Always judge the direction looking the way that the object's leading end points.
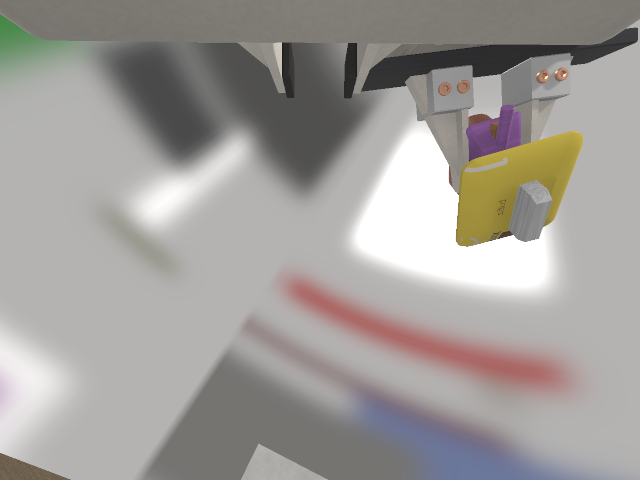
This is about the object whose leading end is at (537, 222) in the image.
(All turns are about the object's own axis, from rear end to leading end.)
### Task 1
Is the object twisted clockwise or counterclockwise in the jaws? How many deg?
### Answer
10° clockwise
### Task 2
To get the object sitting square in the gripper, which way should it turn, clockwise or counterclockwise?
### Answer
Counterclockwise
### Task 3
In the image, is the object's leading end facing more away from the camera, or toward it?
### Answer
Toward
